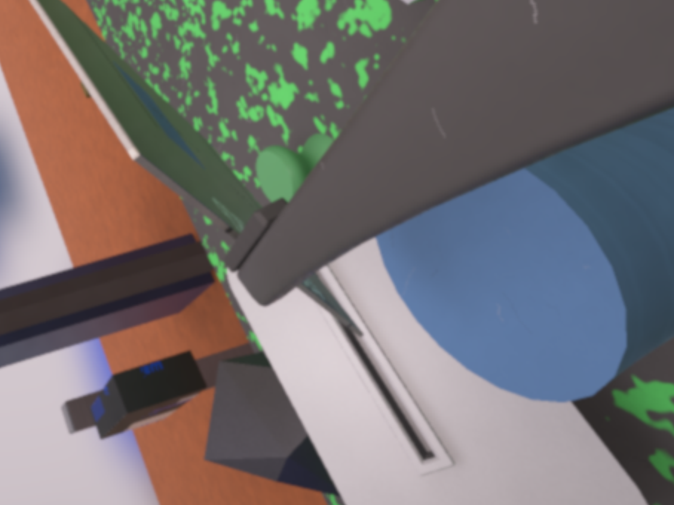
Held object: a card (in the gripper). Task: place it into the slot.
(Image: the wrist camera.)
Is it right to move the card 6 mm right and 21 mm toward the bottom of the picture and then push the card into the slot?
No. Swing the card's back end 7 deg right and 8 deg toward the bottom of the picture, pivoting on its tip. Turn it 8 deg clockwise, as seen from its back end. Then make that move, and push it straight in.
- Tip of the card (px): [275, 227]
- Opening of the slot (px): [357, 341]
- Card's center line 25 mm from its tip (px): [230, 186]
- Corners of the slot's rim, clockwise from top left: [292, 247], [301, 242], [436, 457], [423, 461]
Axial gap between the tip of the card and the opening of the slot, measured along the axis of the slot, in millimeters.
Can't tell exactly from nearly end-on: probably 37 to 57 mm. A look from the side would help.
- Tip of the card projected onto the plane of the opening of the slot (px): [312, 263]
